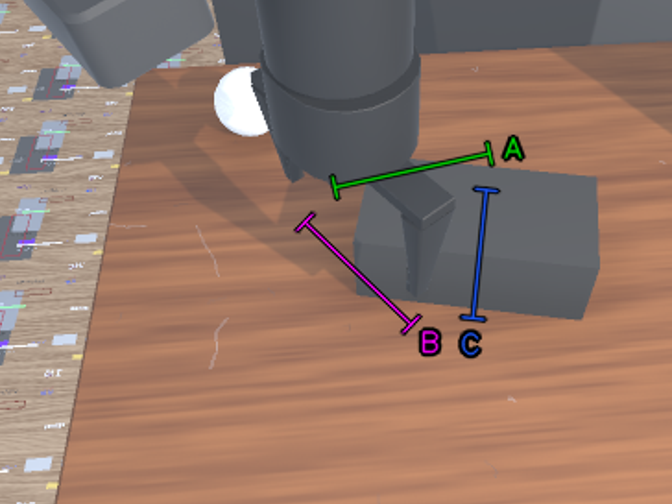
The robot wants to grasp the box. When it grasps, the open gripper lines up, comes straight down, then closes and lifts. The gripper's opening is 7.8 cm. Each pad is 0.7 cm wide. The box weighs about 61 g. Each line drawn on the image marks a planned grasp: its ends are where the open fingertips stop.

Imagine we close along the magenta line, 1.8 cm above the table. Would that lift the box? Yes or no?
No
